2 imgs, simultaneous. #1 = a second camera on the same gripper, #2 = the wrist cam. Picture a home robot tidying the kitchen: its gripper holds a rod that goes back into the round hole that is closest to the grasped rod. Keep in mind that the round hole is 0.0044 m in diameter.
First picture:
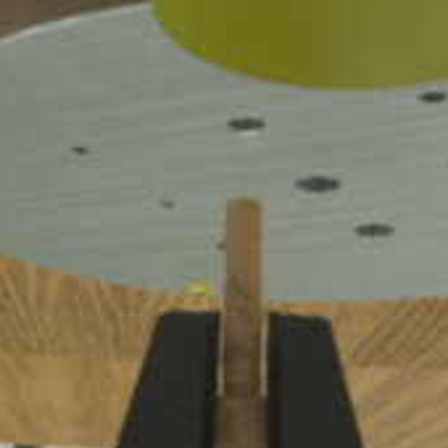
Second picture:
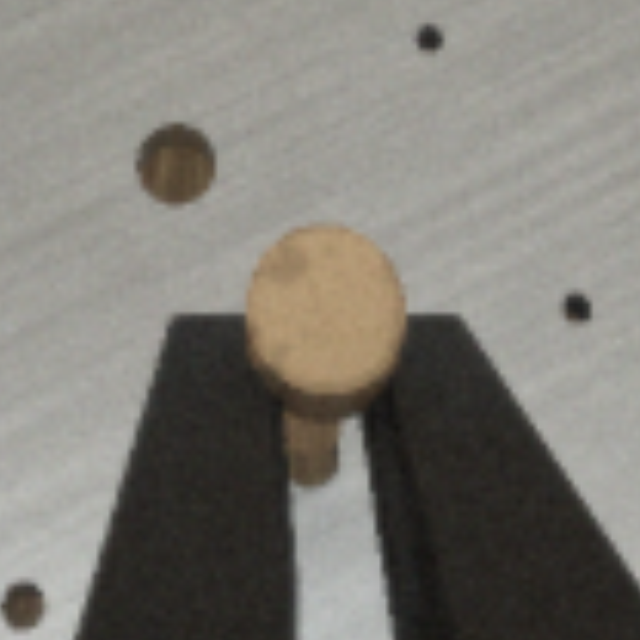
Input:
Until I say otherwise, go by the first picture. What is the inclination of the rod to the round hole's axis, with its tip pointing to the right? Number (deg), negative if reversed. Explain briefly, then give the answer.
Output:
Tip at (244, 202)
20 mm back along its center line: (241, 381)
If it were straight, that would be at (241, 381)
The difference has a component of 0.0 px to the left
At about 9.45 px/mm, that's 0.0 / 9.45 = 0.0 mm
Its tail end leans asin(0.0 / 20) = 0° that way
=> 0
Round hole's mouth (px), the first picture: (246, 125)
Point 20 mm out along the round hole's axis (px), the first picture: (242, 298)
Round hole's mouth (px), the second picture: (309, 452)
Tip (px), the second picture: (312, 423)
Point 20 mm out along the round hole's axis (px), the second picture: (317, 385)
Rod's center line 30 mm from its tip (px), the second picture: (326, 306)
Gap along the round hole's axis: 9.2 mm
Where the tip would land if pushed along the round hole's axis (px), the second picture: (308, 452)
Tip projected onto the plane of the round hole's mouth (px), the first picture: (246, 125)
